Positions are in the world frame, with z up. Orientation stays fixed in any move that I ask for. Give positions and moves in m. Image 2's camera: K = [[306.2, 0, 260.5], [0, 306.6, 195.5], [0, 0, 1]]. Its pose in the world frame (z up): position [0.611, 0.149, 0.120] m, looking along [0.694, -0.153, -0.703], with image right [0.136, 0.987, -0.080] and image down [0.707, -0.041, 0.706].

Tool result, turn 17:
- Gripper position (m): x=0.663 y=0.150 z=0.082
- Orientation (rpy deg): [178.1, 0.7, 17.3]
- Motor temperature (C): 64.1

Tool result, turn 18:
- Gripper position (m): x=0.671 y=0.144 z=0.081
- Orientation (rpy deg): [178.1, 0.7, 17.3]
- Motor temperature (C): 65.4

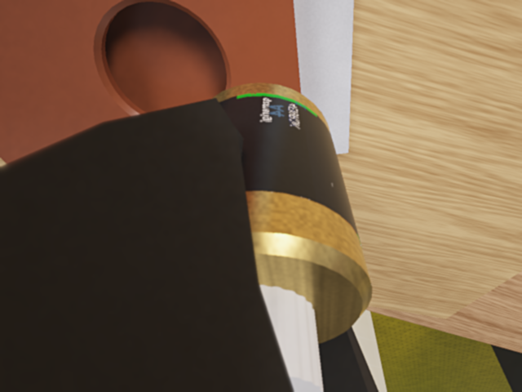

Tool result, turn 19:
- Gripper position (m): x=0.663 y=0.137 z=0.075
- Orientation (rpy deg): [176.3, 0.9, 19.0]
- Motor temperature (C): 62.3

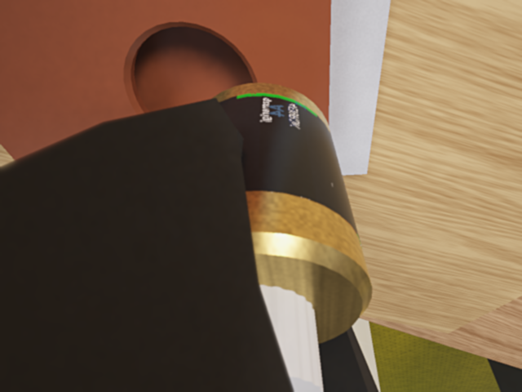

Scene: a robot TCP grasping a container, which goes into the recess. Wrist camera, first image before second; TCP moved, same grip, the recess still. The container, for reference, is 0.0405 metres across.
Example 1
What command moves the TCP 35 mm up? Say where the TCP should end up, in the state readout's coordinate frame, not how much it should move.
x=0.663 y=0.137 z=0.110
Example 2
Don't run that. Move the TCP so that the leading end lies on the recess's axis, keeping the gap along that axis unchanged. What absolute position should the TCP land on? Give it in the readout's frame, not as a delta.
x=0.655 y=0.113 z=0.075
